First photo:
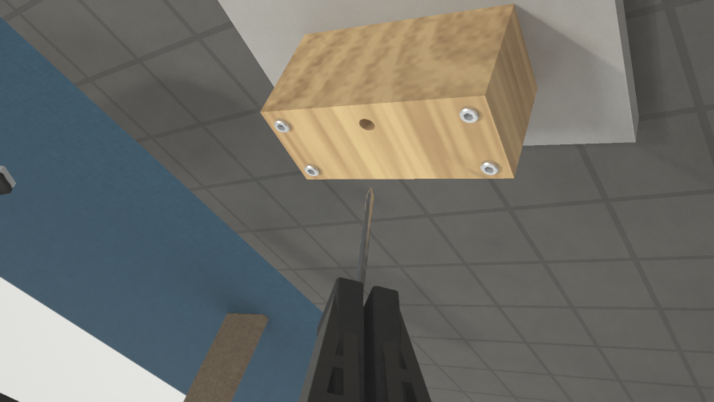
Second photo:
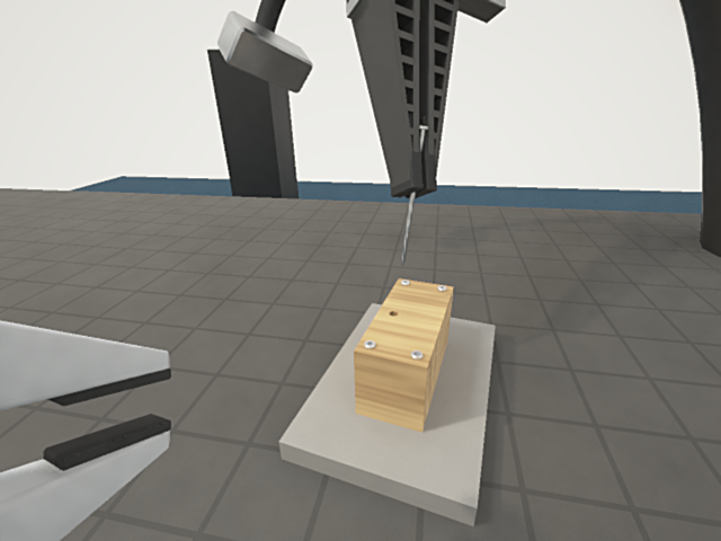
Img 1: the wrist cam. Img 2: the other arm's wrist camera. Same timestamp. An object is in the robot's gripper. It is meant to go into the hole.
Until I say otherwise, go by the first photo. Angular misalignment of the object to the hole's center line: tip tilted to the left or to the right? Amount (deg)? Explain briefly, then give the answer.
Tip at (371, 187)
20 mm back along its center line: (363, 252)
If it were straight, that would be at (345, 250)
The difference has a component of 17.7 px to the right
At about 4.1 px/mm, that's 17.7 / 4.1 = 4.3 mm
Its rear end leans asin(4.3 / 20) = 12° that way, so its tip points to the left
Answer: Left, 12°
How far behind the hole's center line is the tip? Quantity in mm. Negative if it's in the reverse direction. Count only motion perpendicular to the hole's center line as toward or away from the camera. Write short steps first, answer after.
The first photo: tip at (371, 187), hole at (366, 125)
The second photo: tip at (402, 266), hole at (393, 313)
Let g be the gap along the axis, d the offset away from the first photo's camera, and s the offset to the right in the first photo
s ≈ 7.7 mm
In the first photo it looks 14.3 mm out along the axis: 0.78 g + 0.62 d - 0.02 s = 14.3
In the second photo it looks 22.9 mm out along the axis: 0.84 g - 0.43 d + 0.32 s = 22.9
Solving: g = 22.1 mm, d = -4.4 mm
Answer: -4.4
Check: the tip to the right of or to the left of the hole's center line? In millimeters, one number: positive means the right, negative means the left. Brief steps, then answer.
Tip at (371, 187), hole at (366, 125)
Gap along the axis ≈ 22.0 mm
Pushed straight in, it lands at (395, 126)
Its miss has a component of 27.2 px to the right
Scale that way ≈ 3.54 px/mm
Offset = 27.2 / 3.54 = 7.7 mm
Answer: 7.7
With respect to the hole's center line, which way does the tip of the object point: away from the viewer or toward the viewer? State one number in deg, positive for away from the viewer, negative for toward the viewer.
6
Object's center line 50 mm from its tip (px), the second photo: (418, 160)
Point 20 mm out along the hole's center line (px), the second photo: (394, 277)
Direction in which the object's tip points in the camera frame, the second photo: [-0.12, 0.96, 0.26]
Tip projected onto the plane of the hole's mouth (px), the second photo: (400, 305)
